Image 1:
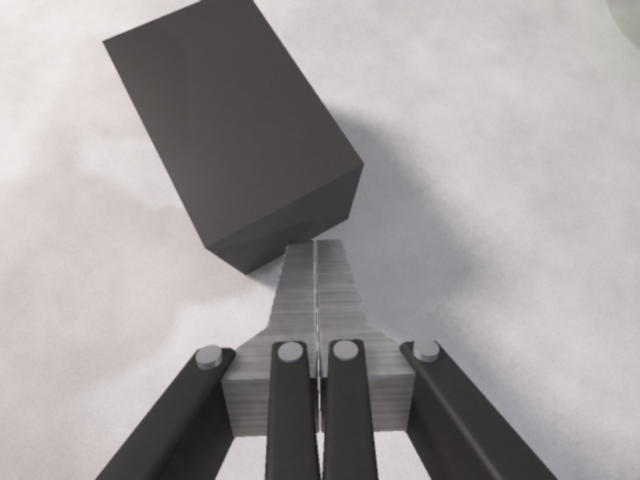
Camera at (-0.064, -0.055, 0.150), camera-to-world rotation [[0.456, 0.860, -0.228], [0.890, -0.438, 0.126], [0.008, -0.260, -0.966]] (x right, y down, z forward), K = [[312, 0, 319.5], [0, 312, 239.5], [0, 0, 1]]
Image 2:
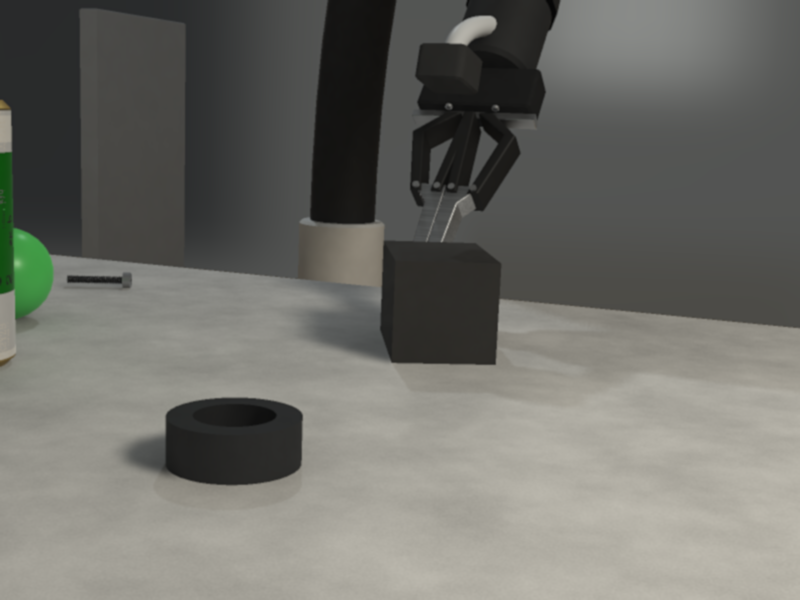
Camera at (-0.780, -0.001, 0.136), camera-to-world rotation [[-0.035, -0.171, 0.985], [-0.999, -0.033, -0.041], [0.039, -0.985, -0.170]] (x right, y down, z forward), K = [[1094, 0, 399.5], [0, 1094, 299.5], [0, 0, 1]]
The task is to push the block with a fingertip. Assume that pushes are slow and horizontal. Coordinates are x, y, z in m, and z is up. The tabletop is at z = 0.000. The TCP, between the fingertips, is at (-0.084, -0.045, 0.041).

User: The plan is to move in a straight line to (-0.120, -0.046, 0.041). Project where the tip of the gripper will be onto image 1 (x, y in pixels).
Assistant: (270, 180)

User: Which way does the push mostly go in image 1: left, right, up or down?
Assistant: up

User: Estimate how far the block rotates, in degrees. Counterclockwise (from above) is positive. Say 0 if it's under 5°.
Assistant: 0
